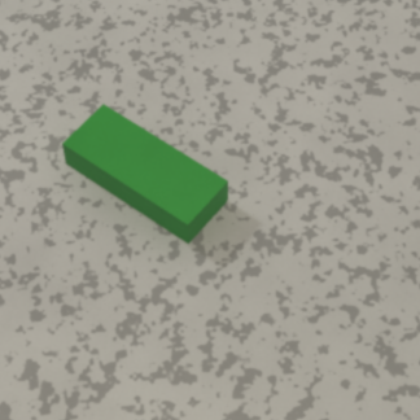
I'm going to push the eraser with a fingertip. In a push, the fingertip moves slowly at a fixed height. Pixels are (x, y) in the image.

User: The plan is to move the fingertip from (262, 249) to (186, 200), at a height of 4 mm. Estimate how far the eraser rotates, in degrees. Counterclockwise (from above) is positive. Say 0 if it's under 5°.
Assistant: 0
